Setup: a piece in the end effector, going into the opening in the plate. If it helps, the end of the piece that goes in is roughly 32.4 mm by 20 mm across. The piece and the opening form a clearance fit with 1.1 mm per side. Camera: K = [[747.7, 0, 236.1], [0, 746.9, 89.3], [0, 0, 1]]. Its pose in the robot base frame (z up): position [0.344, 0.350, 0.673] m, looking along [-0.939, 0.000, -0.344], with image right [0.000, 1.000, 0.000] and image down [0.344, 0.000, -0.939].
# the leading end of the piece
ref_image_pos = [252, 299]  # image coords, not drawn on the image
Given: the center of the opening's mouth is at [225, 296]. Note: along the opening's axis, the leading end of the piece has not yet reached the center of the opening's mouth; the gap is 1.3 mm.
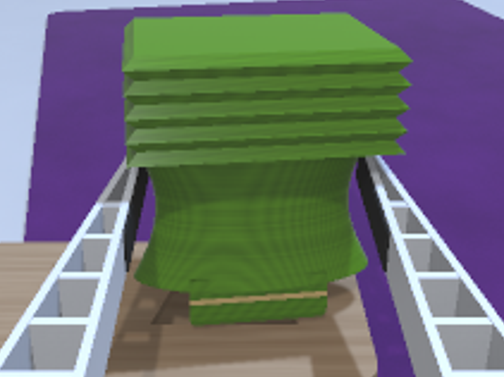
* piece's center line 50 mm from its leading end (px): [253, 107]
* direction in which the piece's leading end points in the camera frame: [0.00, 0.96, 0.28]
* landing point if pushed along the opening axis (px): [252, 303]

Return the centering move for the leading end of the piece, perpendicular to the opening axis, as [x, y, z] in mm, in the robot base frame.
[-3.0, -6.9, 0.0]

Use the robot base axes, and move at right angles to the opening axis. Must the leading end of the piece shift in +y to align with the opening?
no

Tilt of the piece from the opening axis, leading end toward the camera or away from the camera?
toward

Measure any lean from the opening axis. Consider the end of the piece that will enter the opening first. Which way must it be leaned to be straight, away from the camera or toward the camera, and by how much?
Away from the camera, 4°

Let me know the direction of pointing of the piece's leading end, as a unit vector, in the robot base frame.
[0.07, 0.00, -1.00]

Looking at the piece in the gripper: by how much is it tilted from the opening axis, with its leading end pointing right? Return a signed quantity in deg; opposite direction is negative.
0

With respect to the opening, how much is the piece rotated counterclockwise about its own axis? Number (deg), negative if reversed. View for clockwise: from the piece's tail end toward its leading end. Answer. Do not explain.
7

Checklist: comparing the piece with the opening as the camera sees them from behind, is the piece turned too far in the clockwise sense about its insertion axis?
No

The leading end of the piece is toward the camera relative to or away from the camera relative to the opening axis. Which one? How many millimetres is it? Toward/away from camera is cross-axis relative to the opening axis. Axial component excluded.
toward, 3.0 mm

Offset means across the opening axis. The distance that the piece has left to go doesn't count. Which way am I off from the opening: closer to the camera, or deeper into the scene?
Closer to the camera.

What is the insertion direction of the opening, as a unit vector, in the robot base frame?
[0.00, 0.00, -1.00]
